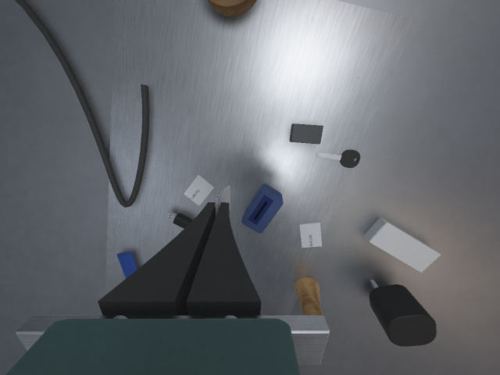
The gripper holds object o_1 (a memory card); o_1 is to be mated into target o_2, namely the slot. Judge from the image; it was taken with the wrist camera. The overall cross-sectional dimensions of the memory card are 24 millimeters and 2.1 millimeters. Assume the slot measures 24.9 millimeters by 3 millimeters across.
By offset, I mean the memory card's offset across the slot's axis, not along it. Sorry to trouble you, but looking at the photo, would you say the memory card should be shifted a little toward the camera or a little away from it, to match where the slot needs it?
away
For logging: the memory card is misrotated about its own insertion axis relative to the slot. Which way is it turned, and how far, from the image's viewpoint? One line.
counterclockwise 29 degrees
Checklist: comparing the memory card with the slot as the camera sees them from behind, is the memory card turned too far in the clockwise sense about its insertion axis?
No
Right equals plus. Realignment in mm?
33.7 mm
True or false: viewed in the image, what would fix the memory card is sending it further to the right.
True
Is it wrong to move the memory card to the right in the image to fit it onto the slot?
No
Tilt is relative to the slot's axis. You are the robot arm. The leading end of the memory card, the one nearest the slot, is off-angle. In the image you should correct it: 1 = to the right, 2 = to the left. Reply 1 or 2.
2
